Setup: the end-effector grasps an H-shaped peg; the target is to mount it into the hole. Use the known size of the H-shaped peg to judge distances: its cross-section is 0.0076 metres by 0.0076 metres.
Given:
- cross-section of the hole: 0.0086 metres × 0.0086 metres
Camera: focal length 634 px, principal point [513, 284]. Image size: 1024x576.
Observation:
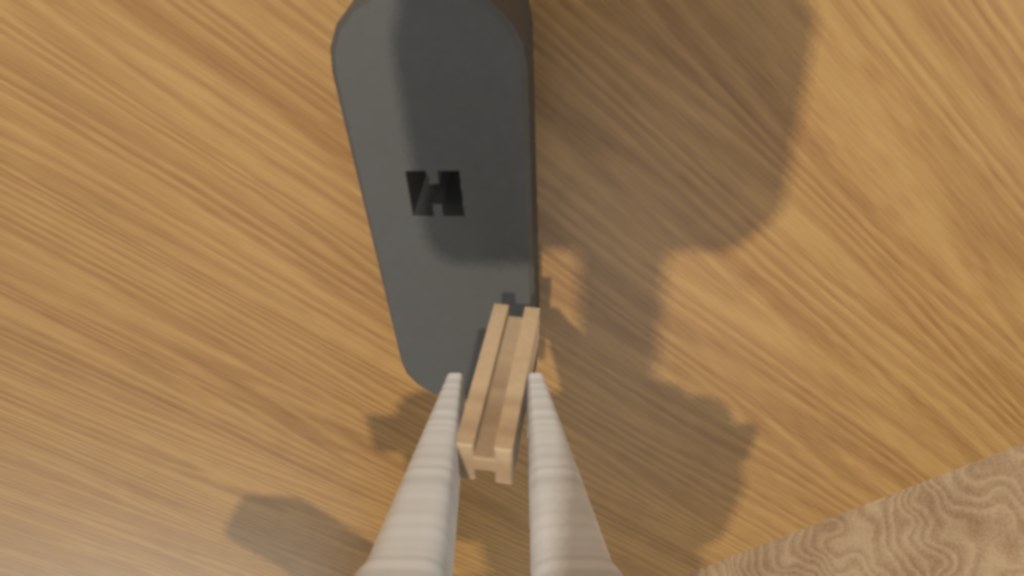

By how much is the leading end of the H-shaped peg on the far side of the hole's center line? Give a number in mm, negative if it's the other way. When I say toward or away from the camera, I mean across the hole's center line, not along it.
15.8

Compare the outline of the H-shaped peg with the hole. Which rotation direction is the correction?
Counterclockwise

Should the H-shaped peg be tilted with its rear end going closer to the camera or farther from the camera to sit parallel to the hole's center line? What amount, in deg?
Farther, 2 degrees

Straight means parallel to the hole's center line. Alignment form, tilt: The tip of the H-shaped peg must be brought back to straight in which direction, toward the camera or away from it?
The tip must be brought back 2° toward the camera.

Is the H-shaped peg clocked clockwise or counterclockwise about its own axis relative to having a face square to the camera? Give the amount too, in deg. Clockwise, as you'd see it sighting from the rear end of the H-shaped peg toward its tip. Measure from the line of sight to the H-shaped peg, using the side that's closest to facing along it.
Counterclockwise, 10 degrees

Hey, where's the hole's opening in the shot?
[435, 194]

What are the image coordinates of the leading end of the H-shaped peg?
[517, 321]

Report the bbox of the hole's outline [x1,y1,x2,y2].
[406, 171, 463, 216]

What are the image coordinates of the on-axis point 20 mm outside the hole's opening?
[413, 274]

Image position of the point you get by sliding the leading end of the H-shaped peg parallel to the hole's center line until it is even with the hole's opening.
[520, 283]

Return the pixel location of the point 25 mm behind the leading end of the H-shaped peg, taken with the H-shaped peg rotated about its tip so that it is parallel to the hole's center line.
[506, 448]

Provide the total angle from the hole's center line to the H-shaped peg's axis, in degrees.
6 degrees
